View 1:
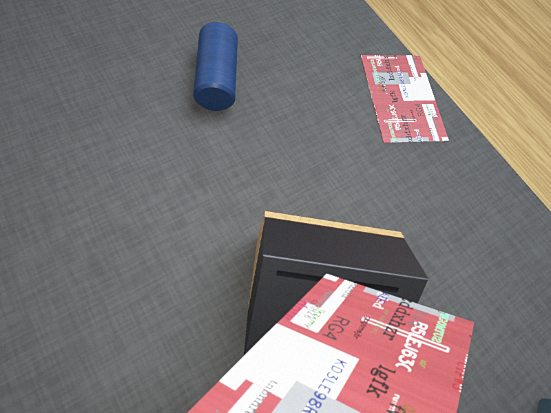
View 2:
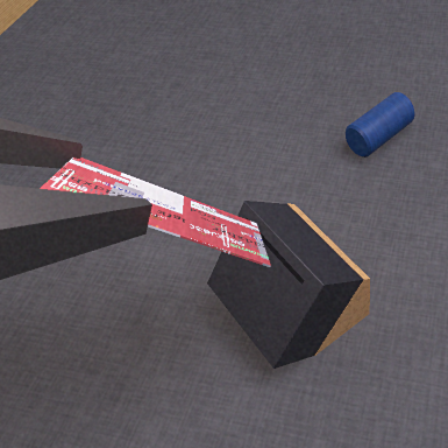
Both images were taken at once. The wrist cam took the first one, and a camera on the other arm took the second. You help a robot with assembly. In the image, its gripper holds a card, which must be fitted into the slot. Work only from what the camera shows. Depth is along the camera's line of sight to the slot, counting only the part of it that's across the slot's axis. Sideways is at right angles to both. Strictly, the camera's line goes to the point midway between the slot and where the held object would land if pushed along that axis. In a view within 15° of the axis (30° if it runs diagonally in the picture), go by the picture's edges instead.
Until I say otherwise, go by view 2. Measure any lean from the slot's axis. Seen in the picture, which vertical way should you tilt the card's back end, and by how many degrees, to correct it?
Down, 21°

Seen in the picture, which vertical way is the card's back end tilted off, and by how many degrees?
Up, 21°

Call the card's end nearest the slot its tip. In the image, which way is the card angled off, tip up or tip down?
Tip down

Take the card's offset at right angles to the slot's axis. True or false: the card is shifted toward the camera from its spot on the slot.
True

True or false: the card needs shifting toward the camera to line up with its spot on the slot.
False

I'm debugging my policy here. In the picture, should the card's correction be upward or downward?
Downward

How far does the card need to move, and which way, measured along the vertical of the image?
3.5 mm toward the bottom

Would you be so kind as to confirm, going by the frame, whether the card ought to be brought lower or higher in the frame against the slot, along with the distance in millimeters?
Lower, 3.5 mm

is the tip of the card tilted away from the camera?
no

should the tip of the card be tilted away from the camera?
yes

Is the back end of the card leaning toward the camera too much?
No
